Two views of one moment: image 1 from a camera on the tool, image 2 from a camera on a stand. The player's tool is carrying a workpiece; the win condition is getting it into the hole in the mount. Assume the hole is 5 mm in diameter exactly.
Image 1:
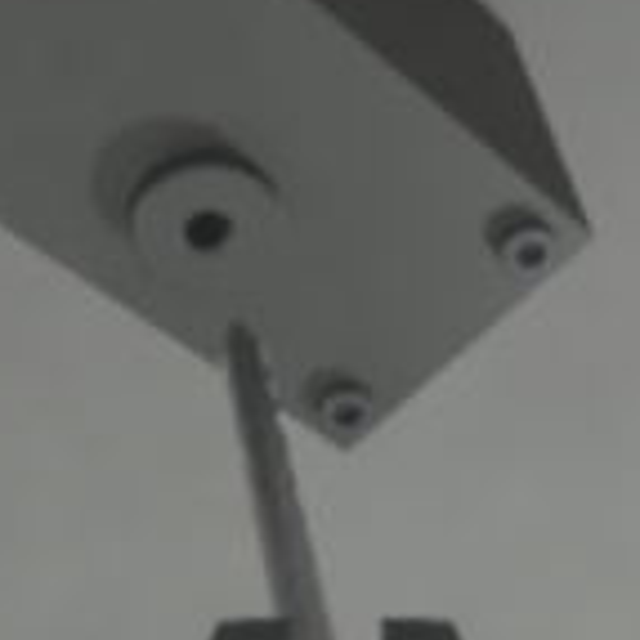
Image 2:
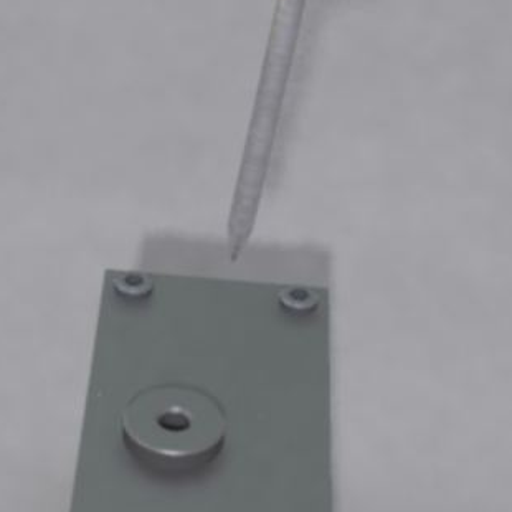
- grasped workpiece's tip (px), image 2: [232, 260]
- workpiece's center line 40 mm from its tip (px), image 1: [293, 578]
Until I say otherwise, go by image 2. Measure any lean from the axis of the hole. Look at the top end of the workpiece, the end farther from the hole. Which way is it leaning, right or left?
Right
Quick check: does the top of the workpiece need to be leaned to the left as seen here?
Yes.
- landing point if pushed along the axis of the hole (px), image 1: [207, 159]
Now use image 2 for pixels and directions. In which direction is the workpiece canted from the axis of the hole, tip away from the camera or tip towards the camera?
towards
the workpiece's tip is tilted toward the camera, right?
yes
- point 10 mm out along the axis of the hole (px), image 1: [216, 290]
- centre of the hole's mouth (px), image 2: [174, 419]
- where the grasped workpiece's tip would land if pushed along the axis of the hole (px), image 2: [218, 398]
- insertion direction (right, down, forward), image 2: [-0.06, 0.81, 0.58]
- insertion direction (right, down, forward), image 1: [-0.14, -0.71, 0.69]
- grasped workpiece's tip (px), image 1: [235, 322]
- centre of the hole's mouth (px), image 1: [207, 234]
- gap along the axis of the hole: 27 mm
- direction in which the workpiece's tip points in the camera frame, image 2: [-0.17, 0.85, 0.50]
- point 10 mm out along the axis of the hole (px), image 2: [178, 370]
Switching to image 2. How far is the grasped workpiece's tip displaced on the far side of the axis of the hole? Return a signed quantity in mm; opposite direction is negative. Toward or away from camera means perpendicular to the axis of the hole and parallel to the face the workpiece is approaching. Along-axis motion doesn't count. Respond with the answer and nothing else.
6
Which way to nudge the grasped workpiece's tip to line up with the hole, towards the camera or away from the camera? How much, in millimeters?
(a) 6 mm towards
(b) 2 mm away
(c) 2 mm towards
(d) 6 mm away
a
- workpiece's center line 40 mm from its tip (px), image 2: [285, 24]
